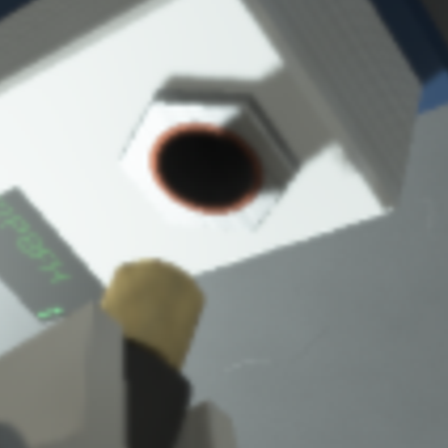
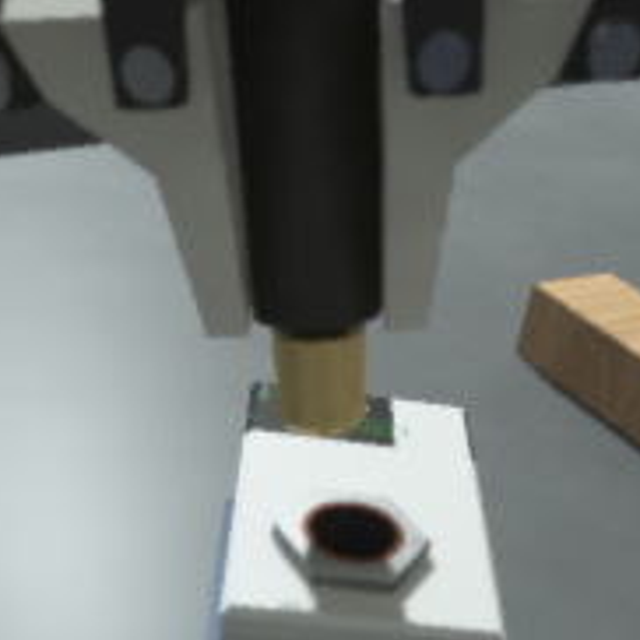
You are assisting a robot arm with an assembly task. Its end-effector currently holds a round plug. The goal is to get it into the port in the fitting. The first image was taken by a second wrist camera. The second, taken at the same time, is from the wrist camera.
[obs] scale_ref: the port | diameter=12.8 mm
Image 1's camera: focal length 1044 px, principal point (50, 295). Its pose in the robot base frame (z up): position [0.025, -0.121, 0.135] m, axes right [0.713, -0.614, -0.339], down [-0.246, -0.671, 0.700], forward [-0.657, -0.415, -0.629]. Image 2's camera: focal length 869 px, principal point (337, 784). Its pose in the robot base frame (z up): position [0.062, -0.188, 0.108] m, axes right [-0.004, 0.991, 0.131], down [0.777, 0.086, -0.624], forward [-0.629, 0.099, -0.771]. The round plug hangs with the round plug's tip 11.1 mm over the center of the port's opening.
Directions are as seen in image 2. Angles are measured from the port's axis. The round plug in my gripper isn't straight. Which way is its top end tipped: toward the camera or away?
Away from the camera.

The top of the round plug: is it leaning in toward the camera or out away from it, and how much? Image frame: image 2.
Out away from the camera, 10 degrees

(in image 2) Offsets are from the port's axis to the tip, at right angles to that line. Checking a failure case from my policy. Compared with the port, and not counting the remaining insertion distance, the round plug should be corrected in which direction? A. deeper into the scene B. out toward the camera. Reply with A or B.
B

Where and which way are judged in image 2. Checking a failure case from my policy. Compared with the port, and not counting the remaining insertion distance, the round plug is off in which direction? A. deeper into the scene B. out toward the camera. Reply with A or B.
A

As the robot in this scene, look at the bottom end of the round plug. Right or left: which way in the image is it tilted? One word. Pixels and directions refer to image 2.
right
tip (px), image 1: (163, 276)
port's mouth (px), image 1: (204, 170)
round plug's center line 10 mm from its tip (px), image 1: (137, 344)
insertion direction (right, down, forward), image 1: [0.34, -0.70, 0.63]
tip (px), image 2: (322, 427)
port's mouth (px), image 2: (353, 531)
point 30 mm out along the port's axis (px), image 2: (390, 311)
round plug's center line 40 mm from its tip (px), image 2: (304, 43)
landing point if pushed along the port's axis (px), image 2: (314, 498)
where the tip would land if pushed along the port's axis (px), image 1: (185, 218)

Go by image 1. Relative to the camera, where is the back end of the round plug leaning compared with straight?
Away from the camera

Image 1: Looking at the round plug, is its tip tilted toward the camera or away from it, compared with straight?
toward
